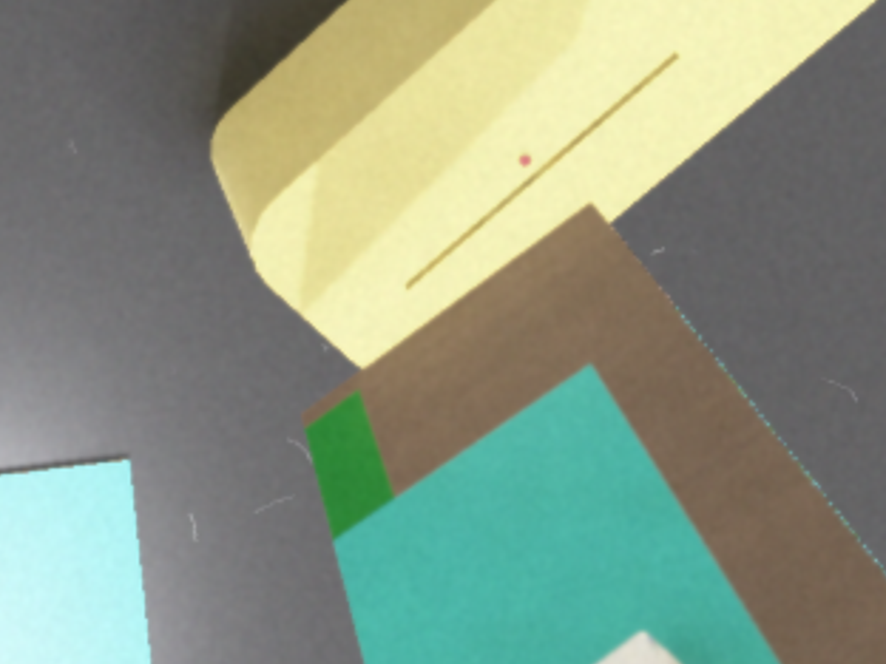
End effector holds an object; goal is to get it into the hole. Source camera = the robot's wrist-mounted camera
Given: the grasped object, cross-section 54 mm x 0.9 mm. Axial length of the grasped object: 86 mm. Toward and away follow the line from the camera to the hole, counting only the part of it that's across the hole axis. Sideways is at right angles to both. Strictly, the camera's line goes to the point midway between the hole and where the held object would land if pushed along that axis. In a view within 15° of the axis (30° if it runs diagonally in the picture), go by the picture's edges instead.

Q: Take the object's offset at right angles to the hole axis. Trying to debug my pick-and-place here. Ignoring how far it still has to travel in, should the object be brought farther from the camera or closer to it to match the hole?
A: Closer
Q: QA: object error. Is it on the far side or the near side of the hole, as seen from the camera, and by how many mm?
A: Far side, 1 mm
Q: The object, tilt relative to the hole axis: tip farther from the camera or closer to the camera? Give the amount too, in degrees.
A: closer, 1 degree
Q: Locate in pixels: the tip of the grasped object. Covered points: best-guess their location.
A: x=441, y=313
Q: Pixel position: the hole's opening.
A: x=538, y=173
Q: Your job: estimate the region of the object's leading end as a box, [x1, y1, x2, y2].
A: [307, 205, 586, 411]
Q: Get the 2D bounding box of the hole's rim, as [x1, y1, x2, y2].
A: [408, 55, 675, 285]
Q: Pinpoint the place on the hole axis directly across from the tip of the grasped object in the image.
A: x=575, y=209
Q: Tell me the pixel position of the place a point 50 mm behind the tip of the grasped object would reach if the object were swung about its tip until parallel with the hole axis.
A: x=615, y=572
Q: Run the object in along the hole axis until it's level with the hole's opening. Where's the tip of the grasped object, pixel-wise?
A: x=413, y=271
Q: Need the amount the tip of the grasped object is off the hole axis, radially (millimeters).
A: 25 mm
